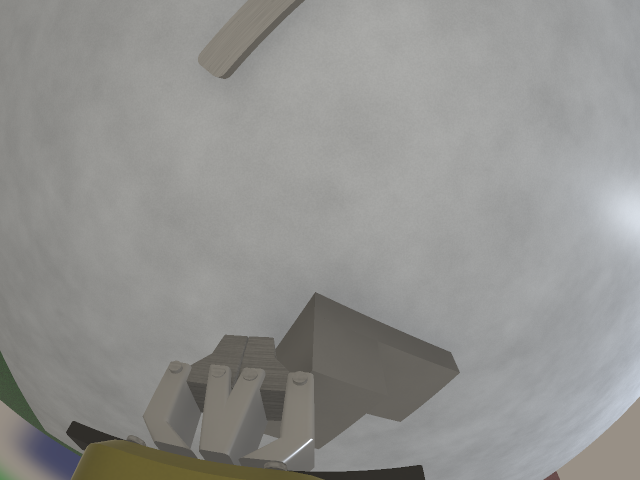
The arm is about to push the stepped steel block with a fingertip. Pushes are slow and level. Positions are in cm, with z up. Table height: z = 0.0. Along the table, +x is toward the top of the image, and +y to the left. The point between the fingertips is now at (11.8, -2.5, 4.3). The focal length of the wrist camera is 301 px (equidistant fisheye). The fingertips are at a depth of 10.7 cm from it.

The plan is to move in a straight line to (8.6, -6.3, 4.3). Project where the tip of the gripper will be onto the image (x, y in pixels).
(349, 403)

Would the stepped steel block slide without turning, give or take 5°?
No

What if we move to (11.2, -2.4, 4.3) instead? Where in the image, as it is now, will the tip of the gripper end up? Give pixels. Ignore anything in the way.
(252, 363)

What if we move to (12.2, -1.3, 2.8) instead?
(230, 319)
